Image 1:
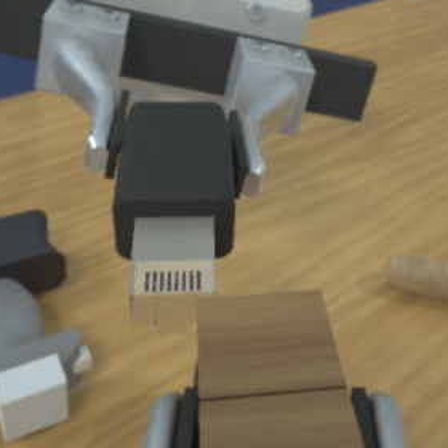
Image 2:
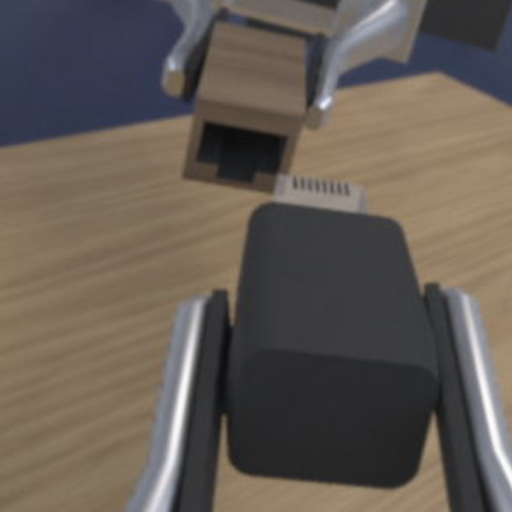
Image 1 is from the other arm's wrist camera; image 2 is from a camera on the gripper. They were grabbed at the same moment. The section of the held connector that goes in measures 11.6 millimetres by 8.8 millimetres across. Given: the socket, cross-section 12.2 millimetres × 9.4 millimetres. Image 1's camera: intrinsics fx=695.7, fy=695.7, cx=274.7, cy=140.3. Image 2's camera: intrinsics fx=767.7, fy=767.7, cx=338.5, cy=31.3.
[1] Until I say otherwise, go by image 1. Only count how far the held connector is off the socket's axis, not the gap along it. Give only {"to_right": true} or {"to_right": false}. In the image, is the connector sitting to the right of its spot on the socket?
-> {"to_right": false}
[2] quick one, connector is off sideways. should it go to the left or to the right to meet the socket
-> to the right
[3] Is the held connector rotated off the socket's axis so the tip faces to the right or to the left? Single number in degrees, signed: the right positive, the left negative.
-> -1
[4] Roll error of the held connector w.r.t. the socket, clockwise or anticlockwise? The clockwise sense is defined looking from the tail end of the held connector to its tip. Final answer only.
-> Anticlockwise
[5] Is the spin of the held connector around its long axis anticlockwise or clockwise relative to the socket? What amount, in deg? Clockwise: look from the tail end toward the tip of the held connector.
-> Anticlockwise, 3 deg
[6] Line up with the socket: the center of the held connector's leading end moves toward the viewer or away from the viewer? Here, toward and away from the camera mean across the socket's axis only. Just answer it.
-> Toward
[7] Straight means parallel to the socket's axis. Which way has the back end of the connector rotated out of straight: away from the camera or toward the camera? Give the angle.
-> Toward the camera, 11°
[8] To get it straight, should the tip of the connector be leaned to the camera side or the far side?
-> Lean it 11° to the camera side.
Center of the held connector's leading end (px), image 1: [173, 309]
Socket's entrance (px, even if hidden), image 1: [259, 337]
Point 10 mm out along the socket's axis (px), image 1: [252, 287]
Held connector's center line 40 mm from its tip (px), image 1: [177, 132]
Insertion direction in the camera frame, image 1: [0.12, 0.45, -0.89]
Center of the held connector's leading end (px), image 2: [316, 200]
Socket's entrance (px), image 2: [241, 148]
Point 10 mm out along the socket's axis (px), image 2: [235, 192]
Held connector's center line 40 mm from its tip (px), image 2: [332, 416]
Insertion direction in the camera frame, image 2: [-0.04, -0.44, 0.90]
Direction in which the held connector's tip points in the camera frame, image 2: [-0.06, -0.25, 0.96]
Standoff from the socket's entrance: 7.7 mm
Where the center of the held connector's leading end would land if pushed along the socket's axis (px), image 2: [315, 167]
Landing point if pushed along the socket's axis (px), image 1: [172, 350]
